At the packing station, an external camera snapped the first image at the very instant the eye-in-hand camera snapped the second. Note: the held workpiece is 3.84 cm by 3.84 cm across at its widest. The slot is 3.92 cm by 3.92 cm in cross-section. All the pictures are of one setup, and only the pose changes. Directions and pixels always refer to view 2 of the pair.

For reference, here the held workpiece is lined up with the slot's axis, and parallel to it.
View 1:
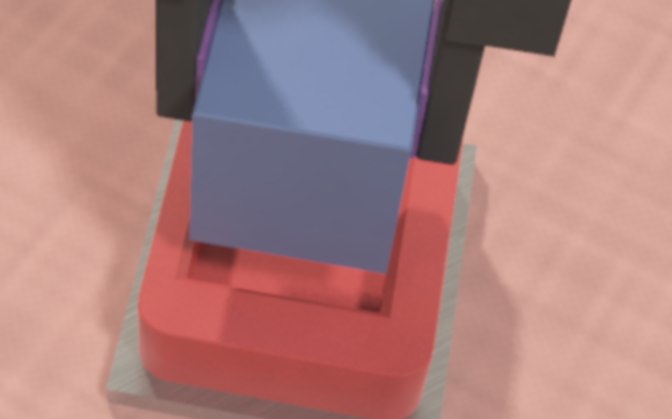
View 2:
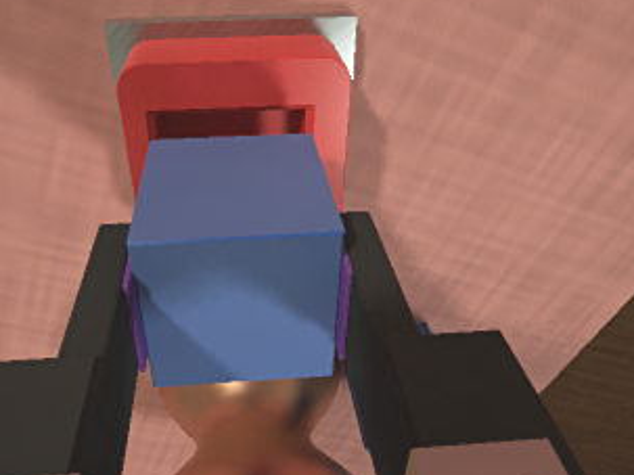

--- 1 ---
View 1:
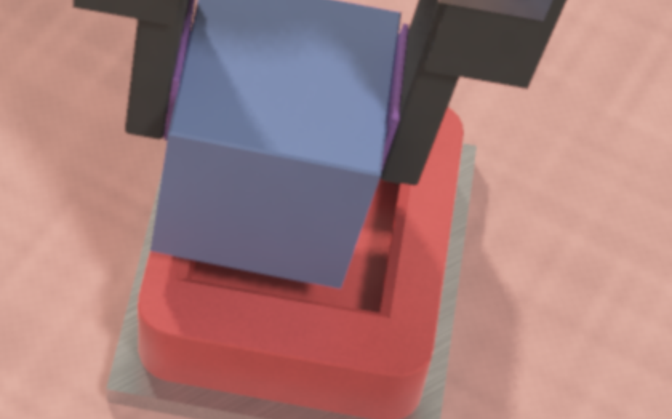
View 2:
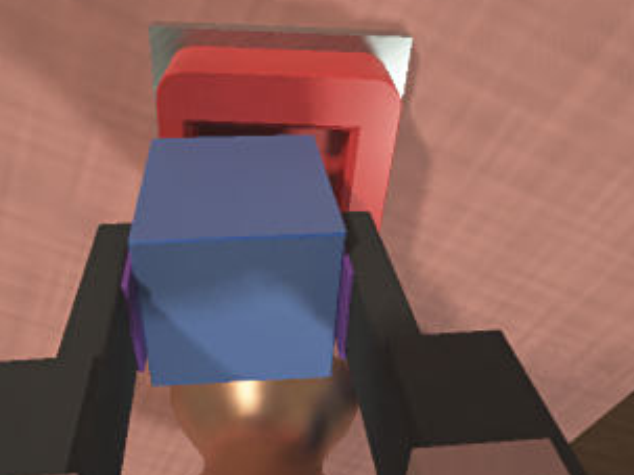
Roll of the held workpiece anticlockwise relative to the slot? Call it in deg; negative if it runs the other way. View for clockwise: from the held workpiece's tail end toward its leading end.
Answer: 2

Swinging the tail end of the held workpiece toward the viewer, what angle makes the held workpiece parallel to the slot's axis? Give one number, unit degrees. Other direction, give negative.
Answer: 0
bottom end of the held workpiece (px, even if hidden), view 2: (235, 203)
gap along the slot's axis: 3.4 mm

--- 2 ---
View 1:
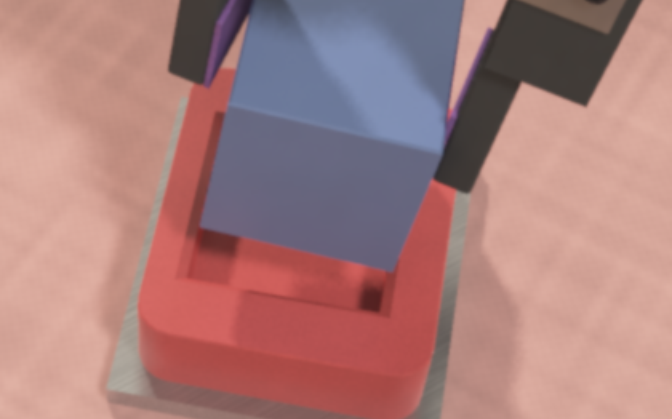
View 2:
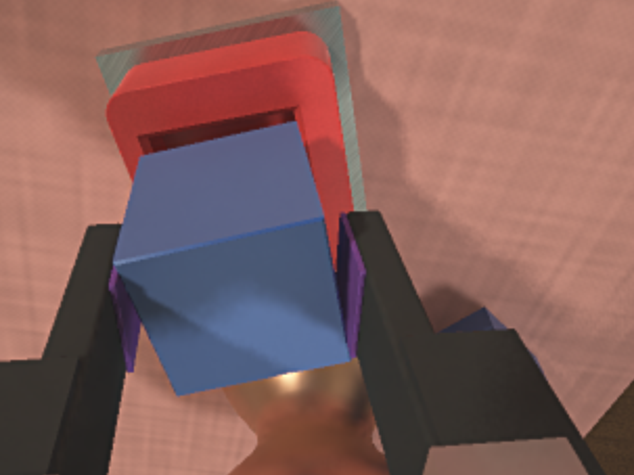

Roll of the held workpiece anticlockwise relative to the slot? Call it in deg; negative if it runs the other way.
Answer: 0

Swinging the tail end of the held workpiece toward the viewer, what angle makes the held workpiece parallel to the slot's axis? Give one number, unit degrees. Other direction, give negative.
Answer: -2
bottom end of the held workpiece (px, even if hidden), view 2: (236, 203)
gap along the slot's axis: 10.3 mm

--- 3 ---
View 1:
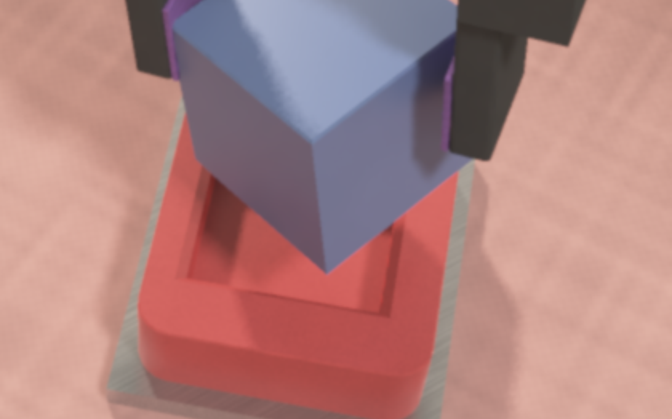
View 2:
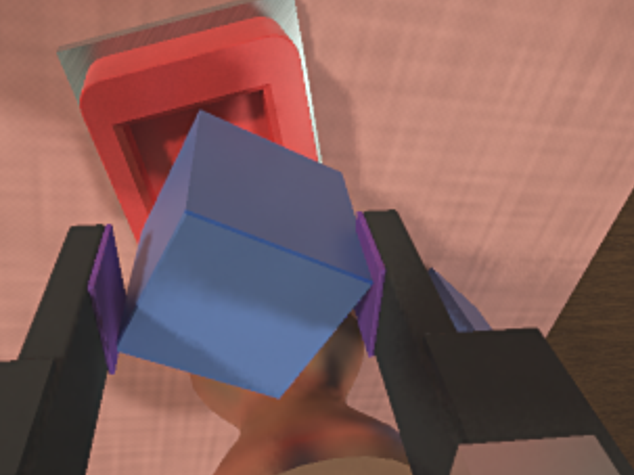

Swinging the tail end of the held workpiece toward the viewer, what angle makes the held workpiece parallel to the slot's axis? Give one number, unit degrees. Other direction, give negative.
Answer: 0
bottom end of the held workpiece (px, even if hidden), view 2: (239, 201)
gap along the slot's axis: 18.8 mm

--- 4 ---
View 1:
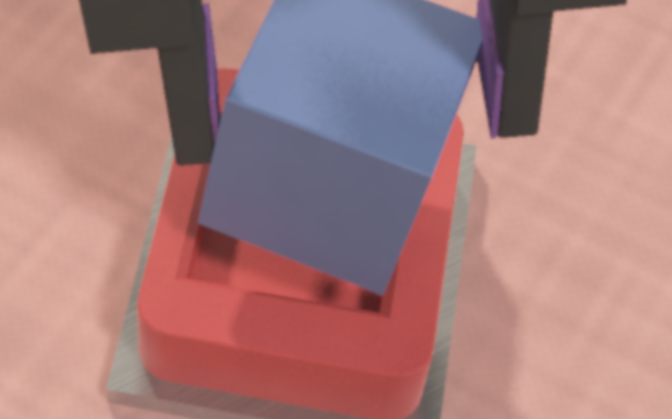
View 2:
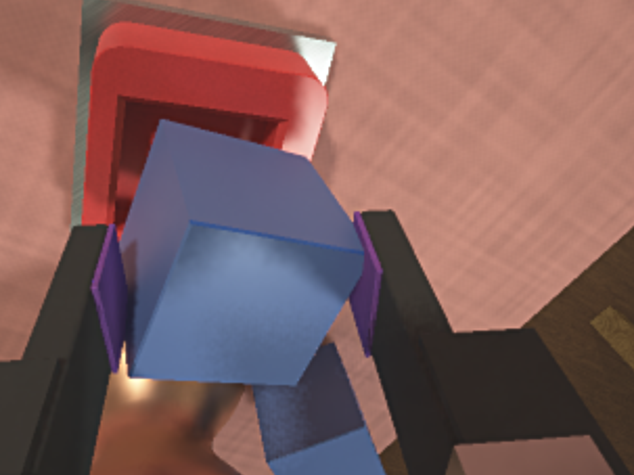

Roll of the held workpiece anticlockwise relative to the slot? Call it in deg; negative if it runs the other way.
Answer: -10

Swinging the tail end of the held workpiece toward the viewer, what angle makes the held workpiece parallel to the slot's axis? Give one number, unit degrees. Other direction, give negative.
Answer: 1
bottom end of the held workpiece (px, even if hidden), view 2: (210, 203)
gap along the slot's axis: 9.8 mm

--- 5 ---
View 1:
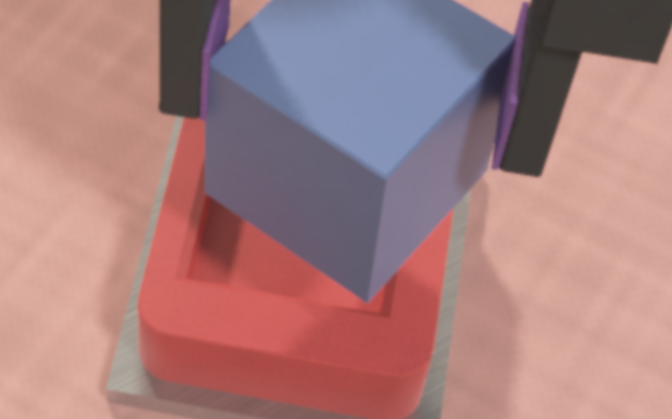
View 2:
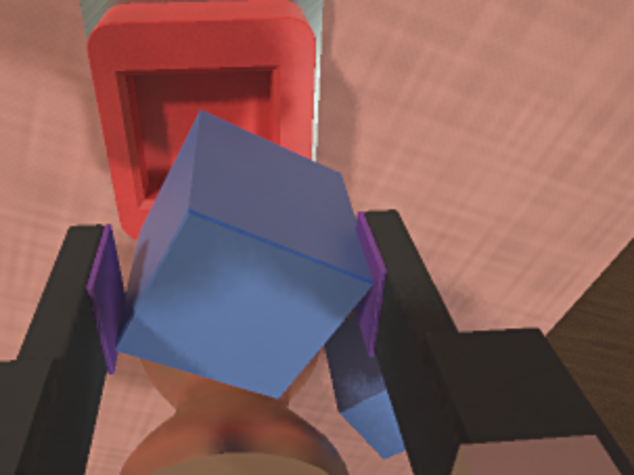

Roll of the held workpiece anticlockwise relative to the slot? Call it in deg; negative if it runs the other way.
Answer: -29

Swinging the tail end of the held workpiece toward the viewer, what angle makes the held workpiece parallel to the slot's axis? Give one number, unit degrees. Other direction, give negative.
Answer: 1
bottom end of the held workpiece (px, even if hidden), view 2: (238, 201)
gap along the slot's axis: 21.5 mm
